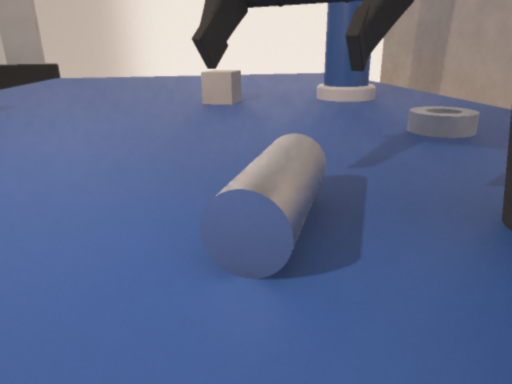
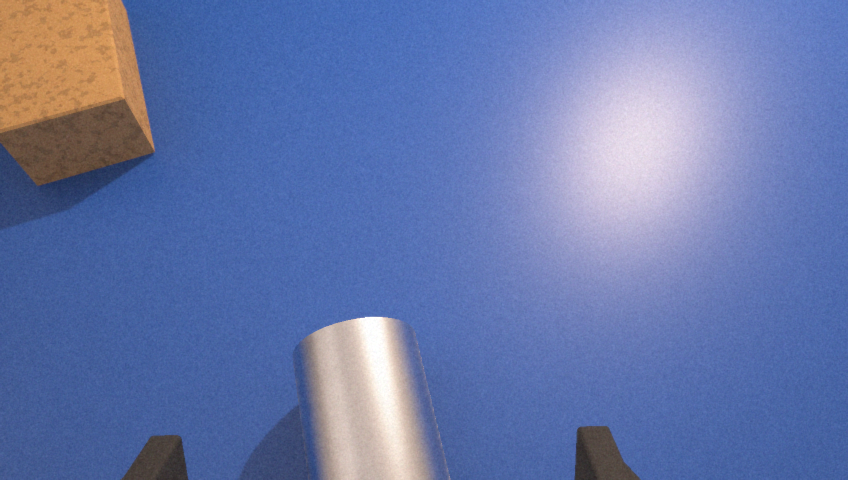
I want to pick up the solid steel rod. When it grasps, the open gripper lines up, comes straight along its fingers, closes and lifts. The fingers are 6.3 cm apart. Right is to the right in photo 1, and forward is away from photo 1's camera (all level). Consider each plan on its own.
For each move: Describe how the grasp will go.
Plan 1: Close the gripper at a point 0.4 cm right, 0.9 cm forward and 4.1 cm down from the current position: It slips out of the fingers as they lift.
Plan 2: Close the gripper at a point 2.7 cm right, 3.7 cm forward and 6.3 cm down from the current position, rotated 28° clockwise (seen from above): It slips out as the fingers close.
